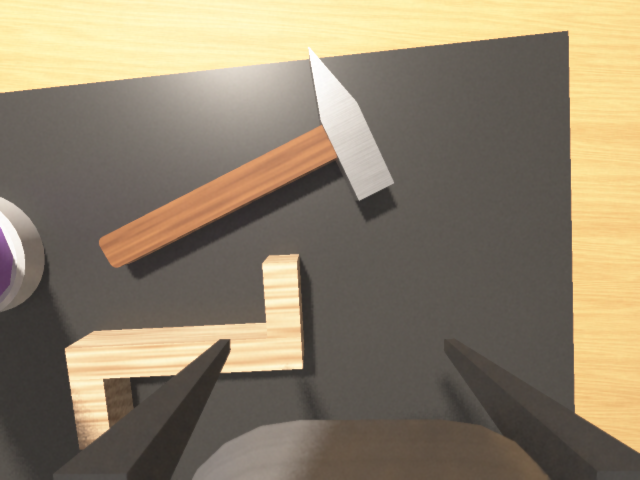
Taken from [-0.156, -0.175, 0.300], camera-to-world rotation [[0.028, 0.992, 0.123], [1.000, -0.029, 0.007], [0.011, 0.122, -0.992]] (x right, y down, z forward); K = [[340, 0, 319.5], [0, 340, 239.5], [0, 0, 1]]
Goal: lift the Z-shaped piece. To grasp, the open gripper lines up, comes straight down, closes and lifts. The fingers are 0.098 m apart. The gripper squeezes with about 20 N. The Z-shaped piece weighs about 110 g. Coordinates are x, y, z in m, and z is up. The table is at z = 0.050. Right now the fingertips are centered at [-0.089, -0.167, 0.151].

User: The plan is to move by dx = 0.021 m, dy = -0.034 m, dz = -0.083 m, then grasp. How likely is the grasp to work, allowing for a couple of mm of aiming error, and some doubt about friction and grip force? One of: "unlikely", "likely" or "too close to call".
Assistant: likely

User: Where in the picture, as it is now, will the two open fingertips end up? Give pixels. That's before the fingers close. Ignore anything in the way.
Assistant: [213, 324] and [351, 324]

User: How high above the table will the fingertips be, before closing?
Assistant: 0.019 m

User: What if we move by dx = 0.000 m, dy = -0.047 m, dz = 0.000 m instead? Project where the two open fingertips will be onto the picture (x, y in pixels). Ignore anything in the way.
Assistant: [127, 347] and [341, 347]

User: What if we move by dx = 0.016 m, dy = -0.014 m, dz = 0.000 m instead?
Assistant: [202, 379] and [413, 379]

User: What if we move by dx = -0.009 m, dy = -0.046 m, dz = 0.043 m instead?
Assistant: [54, 377] and [353, 376]

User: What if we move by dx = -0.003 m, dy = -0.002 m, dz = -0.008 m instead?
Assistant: [229, 331] and [432, 330]

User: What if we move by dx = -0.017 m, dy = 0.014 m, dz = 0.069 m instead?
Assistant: [211, 396] and [599, 395]

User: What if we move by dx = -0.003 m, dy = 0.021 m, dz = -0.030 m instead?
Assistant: [282, 314] and [461, 314]

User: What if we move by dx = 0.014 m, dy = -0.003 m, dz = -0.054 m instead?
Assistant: [249, 328] and [406, 328]

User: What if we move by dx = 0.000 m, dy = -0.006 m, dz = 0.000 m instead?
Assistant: [216, 345] and [430, 344]
